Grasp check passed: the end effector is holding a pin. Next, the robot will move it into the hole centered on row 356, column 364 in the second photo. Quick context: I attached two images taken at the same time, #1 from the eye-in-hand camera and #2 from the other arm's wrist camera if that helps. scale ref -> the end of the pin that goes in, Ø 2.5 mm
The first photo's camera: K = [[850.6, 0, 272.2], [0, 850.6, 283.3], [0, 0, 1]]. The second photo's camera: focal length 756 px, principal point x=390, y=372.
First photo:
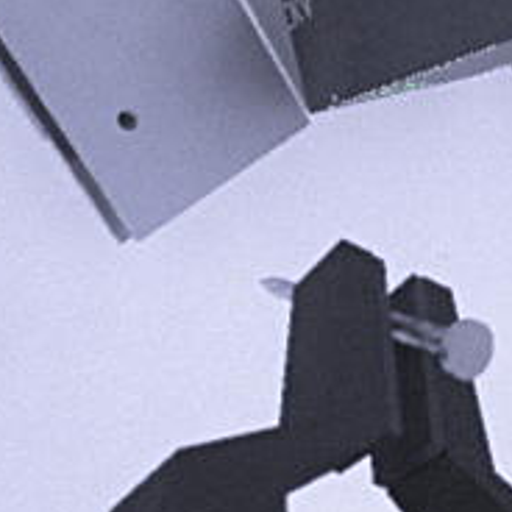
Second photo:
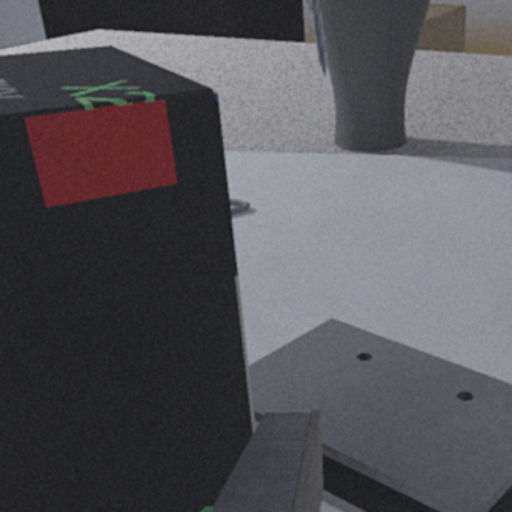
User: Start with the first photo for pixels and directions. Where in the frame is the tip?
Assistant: x=260, y=281

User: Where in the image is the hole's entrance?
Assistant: x=127, y=119

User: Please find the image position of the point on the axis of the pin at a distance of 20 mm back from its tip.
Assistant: x=345, y=309

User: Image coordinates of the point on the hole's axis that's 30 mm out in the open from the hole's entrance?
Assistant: x=176, y=90

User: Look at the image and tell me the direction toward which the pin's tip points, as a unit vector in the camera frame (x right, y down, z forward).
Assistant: [-0.48, -0.16, 0.86]

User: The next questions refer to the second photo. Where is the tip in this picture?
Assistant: x=325, y=75

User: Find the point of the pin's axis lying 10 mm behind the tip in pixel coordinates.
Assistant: x=319, y=32

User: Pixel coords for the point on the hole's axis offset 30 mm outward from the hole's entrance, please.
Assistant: x=362, y=251

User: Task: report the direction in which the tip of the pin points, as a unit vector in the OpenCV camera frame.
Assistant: [0.11, 0.90, 0.42]

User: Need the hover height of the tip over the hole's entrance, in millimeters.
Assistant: 65

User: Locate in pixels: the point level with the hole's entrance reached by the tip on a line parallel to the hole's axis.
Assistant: x=334, y=305

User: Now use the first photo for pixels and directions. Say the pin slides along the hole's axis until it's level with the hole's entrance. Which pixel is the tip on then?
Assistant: x=126, y=279

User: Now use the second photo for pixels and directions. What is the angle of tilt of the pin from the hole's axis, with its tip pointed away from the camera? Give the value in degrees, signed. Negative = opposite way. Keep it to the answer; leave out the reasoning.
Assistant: -7

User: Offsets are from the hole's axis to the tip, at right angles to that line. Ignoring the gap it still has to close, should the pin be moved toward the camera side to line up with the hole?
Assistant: Yes

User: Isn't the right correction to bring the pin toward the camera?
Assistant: Yes
